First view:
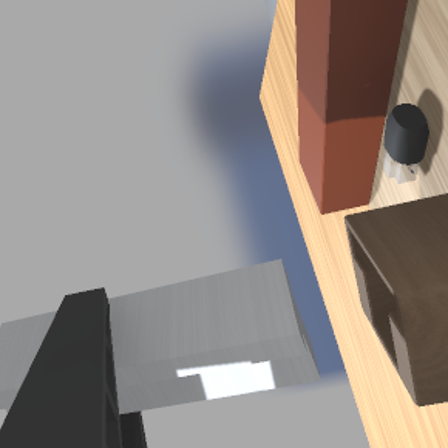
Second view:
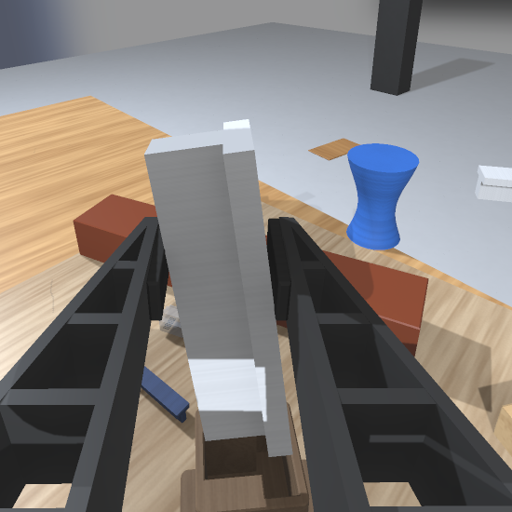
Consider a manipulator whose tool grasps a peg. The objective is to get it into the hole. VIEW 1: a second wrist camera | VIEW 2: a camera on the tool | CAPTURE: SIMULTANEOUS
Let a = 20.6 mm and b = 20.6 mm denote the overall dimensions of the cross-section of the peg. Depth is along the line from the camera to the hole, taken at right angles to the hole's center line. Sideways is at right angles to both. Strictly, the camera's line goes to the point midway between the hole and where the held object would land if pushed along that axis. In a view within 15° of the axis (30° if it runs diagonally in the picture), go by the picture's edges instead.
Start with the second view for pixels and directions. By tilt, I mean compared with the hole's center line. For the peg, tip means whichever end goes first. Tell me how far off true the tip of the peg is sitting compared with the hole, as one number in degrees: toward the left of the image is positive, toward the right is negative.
-6°
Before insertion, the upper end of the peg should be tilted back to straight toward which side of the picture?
Right
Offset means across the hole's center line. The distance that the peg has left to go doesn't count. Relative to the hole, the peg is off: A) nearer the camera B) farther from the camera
A
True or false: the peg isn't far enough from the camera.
True
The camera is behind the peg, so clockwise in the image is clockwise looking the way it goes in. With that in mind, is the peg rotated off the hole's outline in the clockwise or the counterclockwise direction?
It's rotated off in the clockwise direction.
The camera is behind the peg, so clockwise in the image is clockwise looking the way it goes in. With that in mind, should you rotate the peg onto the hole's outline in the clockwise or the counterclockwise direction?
Rotate it in the counterclockwise direction.
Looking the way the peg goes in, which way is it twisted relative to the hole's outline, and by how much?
Clockwise, 3°
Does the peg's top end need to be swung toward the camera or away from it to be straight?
The top end needs to be swung toward the camera.
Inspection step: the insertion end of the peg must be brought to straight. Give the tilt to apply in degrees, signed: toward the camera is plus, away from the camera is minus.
-5°
